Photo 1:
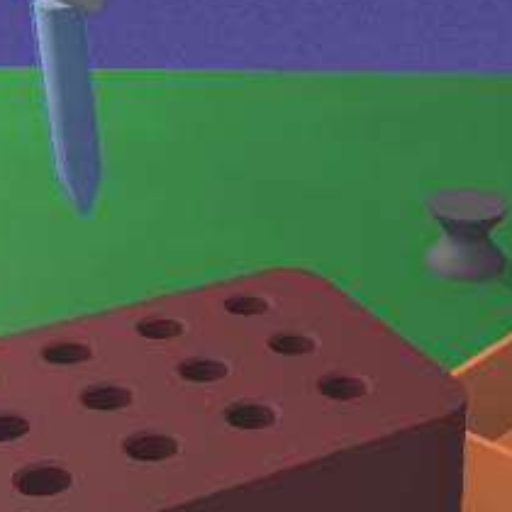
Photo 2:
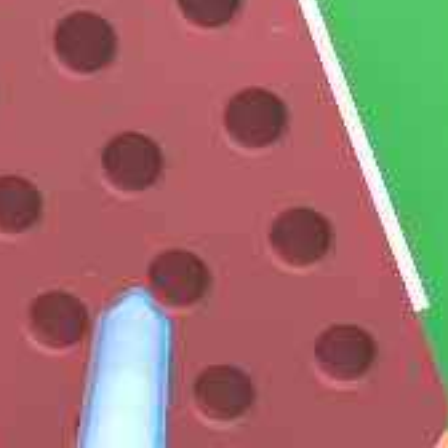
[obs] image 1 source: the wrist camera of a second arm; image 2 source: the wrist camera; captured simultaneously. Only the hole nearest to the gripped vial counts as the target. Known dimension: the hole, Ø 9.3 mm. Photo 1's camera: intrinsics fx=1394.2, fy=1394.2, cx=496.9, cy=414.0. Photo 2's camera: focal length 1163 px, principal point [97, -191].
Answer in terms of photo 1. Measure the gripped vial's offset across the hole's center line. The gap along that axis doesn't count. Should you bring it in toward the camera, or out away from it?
In toward the camera
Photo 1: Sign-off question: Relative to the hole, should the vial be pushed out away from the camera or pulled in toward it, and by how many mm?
In toward the camera, 1.3 mm
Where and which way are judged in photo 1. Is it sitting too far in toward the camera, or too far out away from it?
Too far out away from it
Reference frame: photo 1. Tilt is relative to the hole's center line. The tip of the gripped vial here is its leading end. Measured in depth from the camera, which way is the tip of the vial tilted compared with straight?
Away from the camera
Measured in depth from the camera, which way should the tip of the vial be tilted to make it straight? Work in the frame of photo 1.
Toward the camera
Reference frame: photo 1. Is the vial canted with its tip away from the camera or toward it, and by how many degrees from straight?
Tip away from the camera, 3°
